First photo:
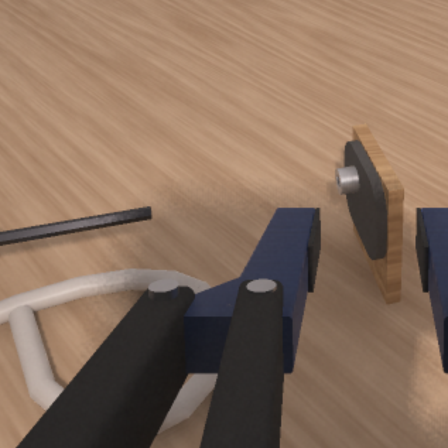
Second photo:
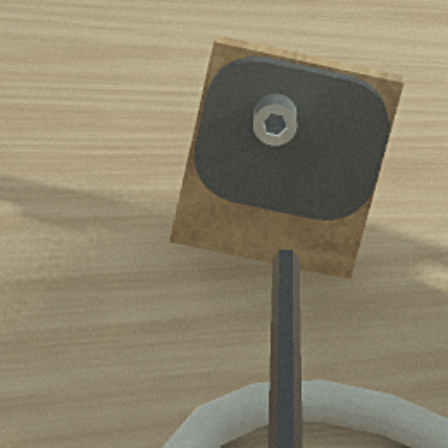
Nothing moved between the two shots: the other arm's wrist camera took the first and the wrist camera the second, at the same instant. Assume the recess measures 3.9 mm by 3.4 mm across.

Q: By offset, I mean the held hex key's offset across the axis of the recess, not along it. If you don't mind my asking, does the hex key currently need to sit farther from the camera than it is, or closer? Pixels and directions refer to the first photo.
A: farther

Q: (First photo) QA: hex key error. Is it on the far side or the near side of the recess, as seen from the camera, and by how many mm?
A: Near side, 2 mm
